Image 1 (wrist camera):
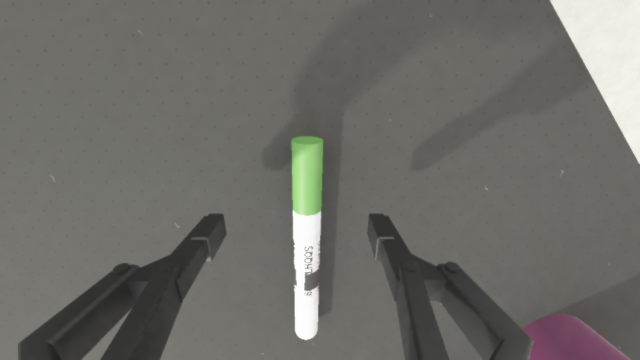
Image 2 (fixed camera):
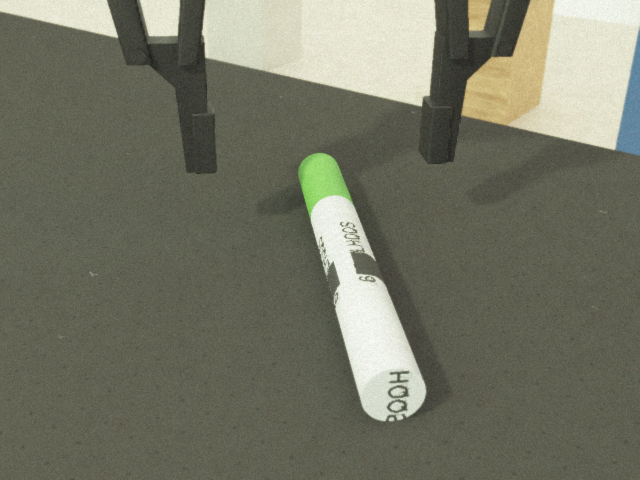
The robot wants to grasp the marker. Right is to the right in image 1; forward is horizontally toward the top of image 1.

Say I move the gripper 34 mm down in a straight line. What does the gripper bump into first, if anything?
The table
